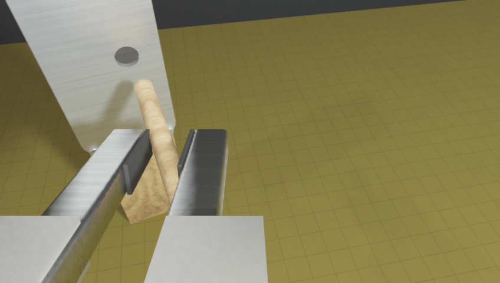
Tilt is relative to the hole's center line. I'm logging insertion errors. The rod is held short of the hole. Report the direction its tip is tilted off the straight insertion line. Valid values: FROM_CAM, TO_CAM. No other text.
TO_CAM

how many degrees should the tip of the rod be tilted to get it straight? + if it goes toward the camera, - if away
-2°

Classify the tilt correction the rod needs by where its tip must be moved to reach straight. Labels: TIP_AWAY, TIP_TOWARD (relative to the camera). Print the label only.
TIP_AWAY

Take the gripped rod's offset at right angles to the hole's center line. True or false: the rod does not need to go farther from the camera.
True

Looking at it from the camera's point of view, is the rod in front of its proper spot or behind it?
behind

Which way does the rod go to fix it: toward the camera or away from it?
Toward the camera, 6.6 mm.

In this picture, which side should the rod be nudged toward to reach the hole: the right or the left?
It should be nudged toward the left.
